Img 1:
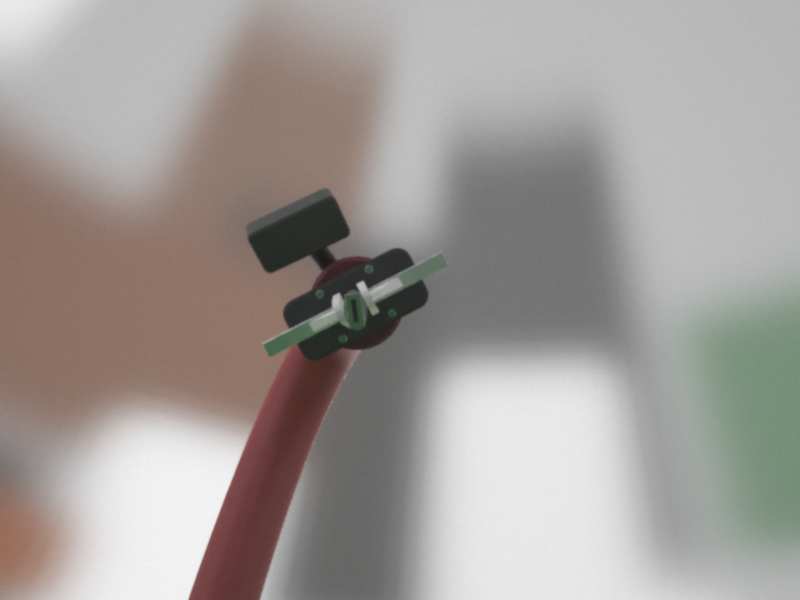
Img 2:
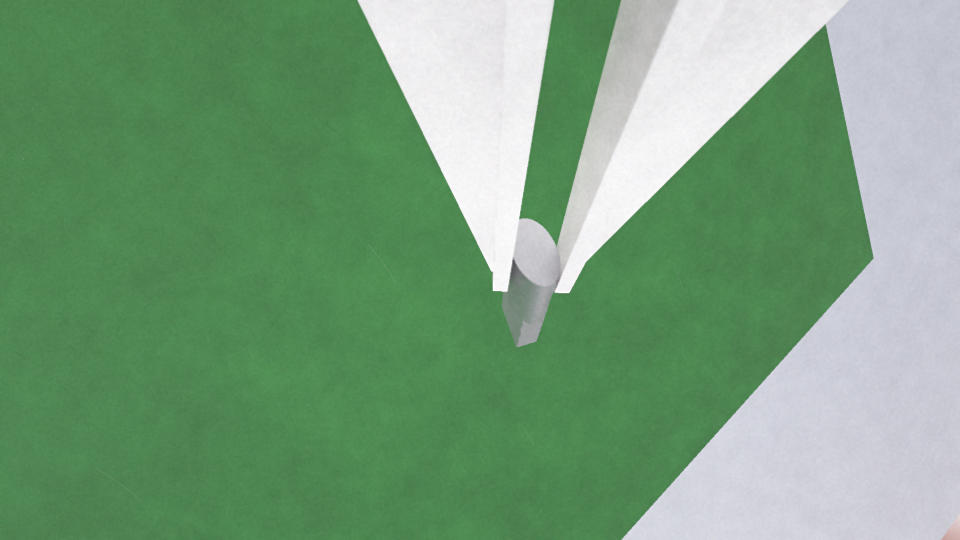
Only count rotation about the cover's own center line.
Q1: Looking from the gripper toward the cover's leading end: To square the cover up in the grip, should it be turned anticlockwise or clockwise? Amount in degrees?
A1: 19° clockwise
